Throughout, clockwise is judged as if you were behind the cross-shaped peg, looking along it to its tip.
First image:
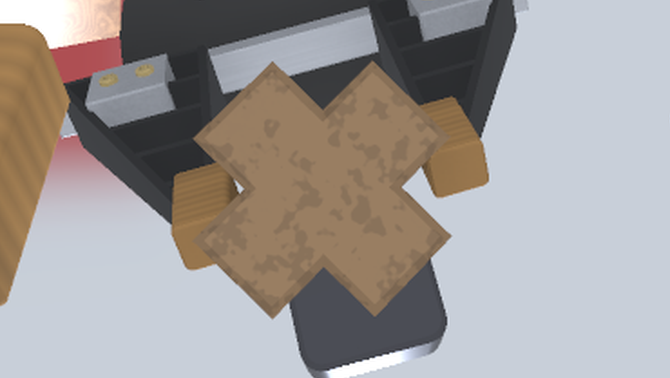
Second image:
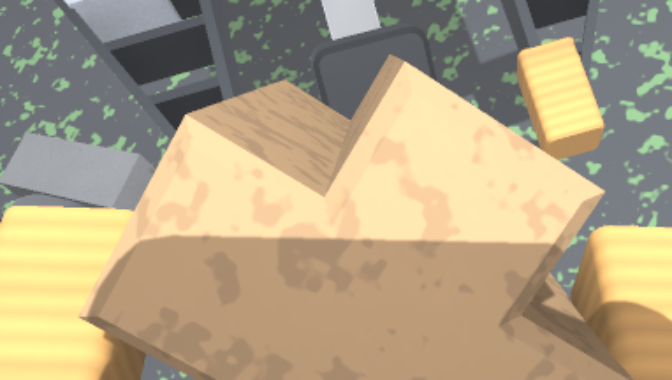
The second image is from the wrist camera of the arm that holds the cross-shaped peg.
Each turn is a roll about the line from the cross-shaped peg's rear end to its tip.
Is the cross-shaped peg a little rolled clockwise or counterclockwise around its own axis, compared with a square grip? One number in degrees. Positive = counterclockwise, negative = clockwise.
-30
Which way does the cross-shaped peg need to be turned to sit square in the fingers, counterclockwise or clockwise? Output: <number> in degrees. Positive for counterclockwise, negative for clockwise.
30
